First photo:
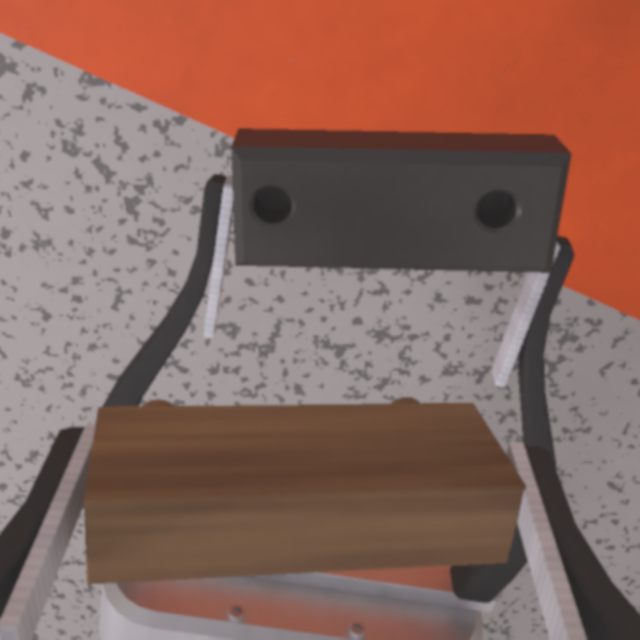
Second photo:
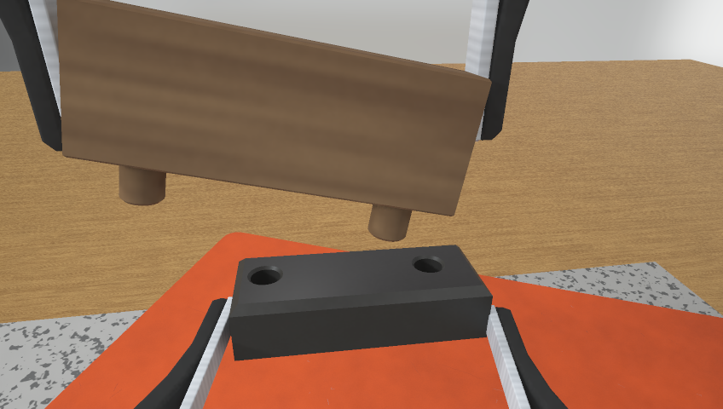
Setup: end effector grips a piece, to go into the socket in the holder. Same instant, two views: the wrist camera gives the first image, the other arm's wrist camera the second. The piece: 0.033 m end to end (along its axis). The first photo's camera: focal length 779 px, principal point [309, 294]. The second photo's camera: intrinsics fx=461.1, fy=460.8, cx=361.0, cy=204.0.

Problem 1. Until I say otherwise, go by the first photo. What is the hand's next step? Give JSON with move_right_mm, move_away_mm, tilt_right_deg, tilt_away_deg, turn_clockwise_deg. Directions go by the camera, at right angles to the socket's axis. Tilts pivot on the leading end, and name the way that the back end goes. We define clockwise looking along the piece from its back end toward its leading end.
{"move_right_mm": 20.0, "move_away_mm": -28.4, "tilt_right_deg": -11, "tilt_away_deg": 2, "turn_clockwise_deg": -5}
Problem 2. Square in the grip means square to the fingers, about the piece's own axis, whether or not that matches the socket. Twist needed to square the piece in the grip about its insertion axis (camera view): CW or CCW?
CCW
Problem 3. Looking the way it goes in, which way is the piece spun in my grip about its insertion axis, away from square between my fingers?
Clockwise
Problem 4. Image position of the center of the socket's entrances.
[384, 209]
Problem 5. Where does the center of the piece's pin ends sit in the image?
[283, 413]
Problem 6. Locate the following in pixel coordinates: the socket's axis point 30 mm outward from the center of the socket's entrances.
[395, 272]
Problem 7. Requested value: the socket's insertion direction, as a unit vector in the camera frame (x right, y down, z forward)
[0.03, -0.46, 0.89]
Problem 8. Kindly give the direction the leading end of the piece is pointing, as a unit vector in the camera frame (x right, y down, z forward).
[-0.16, -0.42, 0.89]
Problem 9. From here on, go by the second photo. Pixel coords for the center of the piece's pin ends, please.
[268, 217]
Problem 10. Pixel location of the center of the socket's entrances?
[348, 269]
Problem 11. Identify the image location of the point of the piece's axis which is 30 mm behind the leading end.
[289, 55]
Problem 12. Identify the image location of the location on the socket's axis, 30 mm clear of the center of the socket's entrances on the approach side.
[348, 168]
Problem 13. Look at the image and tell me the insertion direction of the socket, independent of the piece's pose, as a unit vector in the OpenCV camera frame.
[-0.01, 0.91, 0.41]
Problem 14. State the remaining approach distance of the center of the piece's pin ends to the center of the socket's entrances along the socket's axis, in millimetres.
31.3 mm
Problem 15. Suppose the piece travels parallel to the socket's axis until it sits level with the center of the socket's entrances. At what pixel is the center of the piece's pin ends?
[278, 346]
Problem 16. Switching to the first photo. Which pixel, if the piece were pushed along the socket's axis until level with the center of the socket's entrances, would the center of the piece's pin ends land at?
[291, 330]
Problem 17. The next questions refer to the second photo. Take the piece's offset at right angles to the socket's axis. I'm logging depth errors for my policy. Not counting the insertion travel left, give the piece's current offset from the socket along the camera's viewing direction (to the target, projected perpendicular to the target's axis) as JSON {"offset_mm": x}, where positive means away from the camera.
{"offset_mm": -29.9}
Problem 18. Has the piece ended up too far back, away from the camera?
No
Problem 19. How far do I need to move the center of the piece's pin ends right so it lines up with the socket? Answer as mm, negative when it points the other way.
17.7
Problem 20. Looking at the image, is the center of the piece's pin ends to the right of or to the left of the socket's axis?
left
